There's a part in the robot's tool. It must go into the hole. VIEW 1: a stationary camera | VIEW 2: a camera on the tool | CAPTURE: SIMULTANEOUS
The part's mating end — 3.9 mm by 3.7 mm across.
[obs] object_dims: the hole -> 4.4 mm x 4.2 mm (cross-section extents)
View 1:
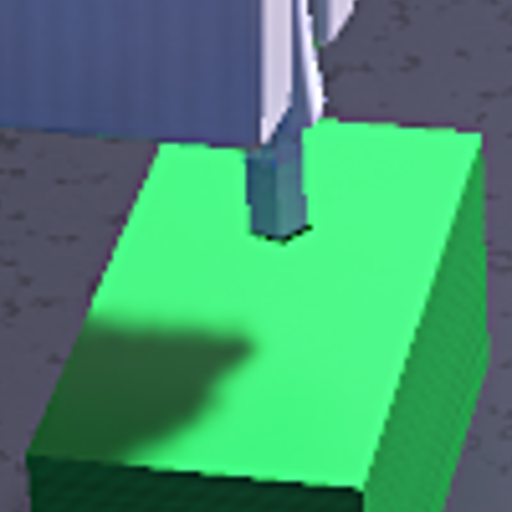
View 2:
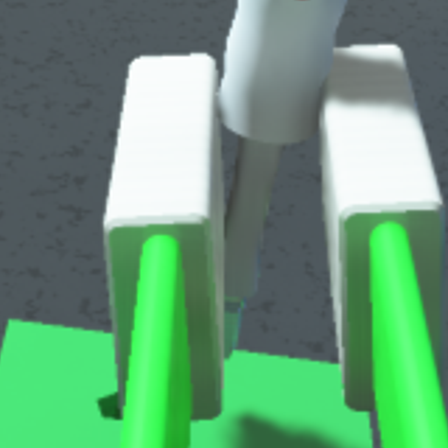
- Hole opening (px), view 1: (279, 225)
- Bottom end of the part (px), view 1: (277, 222)
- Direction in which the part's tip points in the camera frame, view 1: [0.03, 0.85, 0.52]
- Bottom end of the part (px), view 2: (217, 348)
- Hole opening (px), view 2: (116, 406)
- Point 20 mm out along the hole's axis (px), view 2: (146, 244)
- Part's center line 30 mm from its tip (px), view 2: (270, 97)
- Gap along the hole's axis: 7 mm
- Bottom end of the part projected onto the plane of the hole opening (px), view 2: (206, 403)
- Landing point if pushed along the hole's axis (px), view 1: (282, 309)

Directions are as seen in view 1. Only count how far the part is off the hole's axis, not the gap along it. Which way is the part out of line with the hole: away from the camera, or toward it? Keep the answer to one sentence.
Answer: It is out of line toward the camera.

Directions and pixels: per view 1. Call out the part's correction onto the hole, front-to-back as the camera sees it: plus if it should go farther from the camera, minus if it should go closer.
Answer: +10 mm
